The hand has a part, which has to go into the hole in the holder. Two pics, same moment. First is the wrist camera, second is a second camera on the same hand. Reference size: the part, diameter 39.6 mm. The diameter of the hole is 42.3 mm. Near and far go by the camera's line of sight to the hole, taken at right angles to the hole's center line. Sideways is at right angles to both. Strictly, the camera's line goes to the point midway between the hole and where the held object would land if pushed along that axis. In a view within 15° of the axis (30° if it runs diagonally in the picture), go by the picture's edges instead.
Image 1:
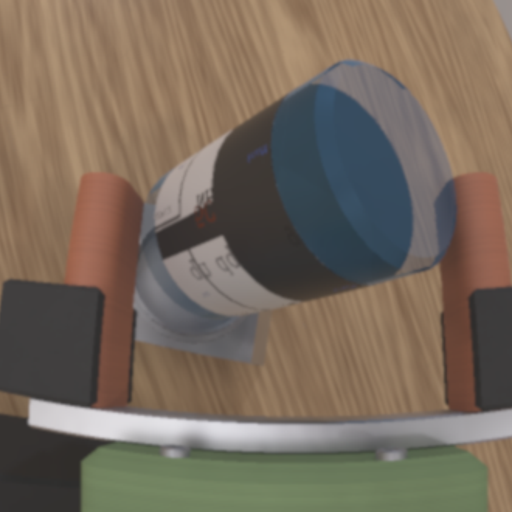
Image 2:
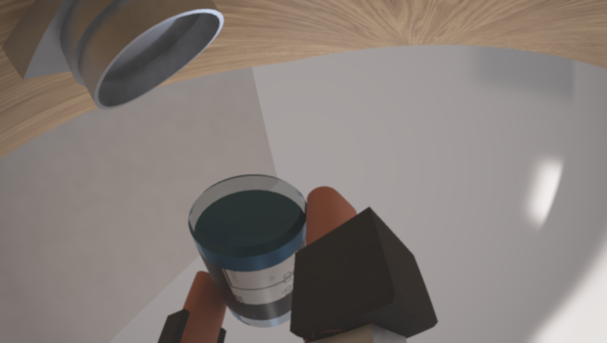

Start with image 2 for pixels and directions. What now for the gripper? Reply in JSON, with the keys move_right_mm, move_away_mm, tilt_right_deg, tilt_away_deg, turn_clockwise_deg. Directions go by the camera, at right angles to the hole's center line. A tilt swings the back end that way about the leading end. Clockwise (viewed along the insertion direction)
{"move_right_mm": 3.9, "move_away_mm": 0.2, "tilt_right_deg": 24, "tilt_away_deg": -22, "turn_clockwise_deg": 0}
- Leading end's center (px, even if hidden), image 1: [207, 241]
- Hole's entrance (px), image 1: [193, 270]
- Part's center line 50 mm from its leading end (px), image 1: [363, 174]
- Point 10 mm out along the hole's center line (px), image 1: [193, 265]
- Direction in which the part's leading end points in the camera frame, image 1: [-0.69, 0.36, 0.63]
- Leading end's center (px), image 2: [245, 204]
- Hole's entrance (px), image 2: [160, 61]
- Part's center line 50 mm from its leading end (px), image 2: [262, 284]
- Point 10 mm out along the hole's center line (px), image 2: [176, 87]
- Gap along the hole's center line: 51.6 mm
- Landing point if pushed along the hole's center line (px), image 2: [149, 69]
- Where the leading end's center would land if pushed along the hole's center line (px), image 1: [202, 277]
